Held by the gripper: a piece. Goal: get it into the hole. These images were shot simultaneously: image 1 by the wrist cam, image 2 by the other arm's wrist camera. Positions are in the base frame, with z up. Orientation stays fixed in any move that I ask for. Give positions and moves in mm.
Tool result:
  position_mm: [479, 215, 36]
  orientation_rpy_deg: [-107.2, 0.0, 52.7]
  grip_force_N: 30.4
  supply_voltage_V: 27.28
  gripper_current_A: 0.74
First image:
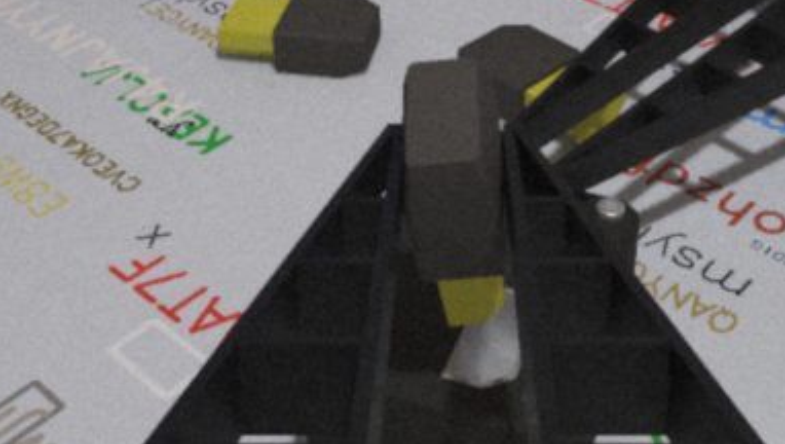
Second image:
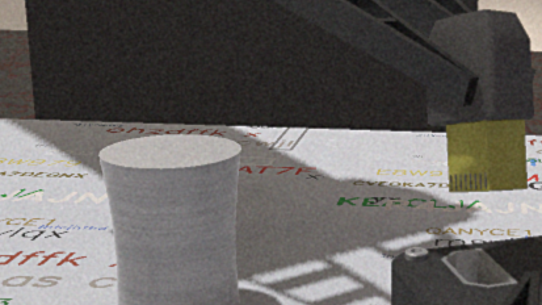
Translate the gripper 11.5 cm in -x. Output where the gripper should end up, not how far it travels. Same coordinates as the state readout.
[364, 215, 36]
